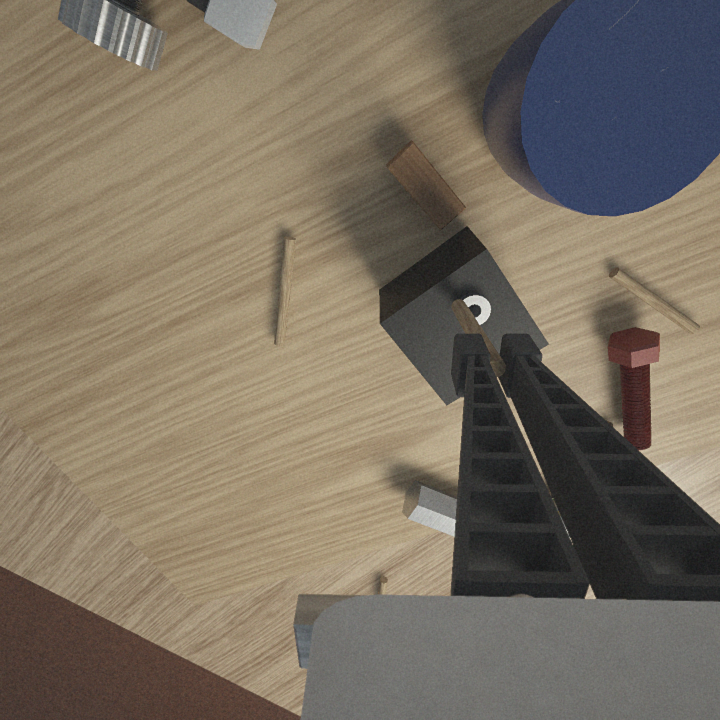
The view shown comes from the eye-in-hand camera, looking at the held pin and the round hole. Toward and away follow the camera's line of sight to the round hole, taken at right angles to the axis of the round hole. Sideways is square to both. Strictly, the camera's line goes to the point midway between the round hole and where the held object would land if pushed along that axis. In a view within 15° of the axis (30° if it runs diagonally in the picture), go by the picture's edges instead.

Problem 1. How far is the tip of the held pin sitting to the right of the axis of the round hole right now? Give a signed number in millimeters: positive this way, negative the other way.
-5.3

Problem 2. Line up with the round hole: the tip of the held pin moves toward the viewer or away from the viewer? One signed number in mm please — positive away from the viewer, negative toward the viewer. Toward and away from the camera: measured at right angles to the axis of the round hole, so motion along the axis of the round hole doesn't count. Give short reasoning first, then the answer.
Tip at [458, 306], round hole at [474, 311]
Gap along the axis ≈ 1.9 mm
Pushed straight in, it lands at [458, 304]
Its miss has a component of 12.8 px toward the viewer
Scale that way ≈ 1.98 px/mm
Offset = 12.8 / 1.98 = 6.5 mm
Answer: +6.5

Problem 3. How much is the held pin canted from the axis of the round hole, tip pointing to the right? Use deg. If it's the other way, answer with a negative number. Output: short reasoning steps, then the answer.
Tip at [458, 306]
50 mm back along its center line: [485, 350]
If it were straight, that would be at [480, 355]
The difference has a component of 6.5 px to the right
At about 2.85 px/mm, that's 6.5 / 2.85 = 2.3 mm
Its tail end leans asin(2.3 / 50) = 3° that way, so its tip points to the left
Answer: -3

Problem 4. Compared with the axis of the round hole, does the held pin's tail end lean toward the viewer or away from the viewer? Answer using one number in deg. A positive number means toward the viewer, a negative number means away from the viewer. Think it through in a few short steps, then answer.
Tip at [458, 306]
50 mm back along its center line: [485, 350]
If it were straight, that would be at [480, 355]
The difference has a component of 2.7 px toward the viewer
At about 2.43 px/mm, that's 2.7 / 2.43 = 1.1 mm
Its tail end leans asin(1.1 / 50) = 1° that way, so its tip points away from the viewer
Answer: +1
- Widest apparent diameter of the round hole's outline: 15 px
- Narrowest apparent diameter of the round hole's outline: 13 px
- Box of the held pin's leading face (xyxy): [451, 299, 465, 312]
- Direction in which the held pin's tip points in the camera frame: [-0.01, -0.43, 0.90]
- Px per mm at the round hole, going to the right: 2.2
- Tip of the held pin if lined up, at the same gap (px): [474, 312]
